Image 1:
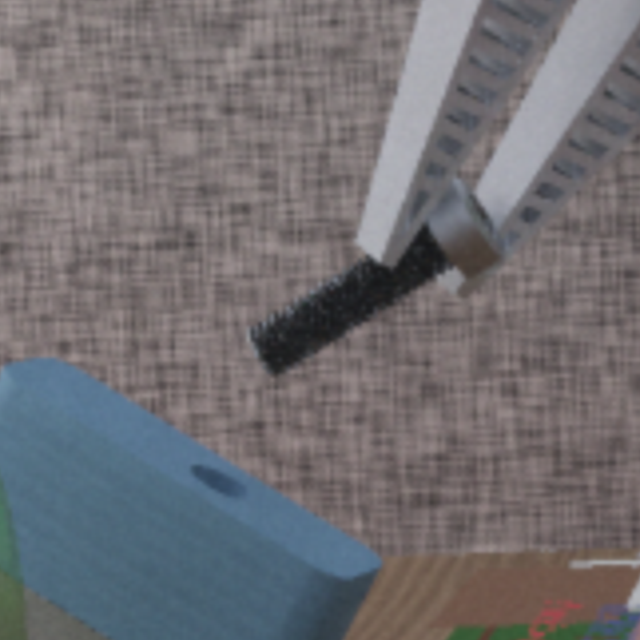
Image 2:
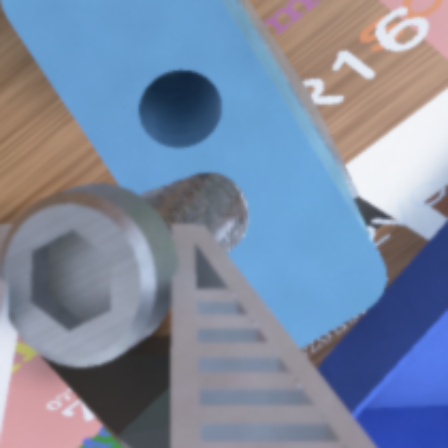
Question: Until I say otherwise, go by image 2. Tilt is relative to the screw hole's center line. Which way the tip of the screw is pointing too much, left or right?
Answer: It points too much to the right.

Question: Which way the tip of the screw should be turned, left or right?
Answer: It should be turned to the left.

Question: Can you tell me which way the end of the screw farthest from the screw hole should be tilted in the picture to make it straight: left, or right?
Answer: Right

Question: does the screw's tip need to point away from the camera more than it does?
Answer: no

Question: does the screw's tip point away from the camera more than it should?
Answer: yes

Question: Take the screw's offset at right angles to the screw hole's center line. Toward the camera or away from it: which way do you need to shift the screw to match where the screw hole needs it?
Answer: Toward

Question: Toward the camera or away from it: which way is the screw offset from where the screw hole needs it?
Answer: Away

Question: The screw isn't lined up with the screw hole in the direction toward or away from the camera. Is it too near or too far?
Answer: Too far
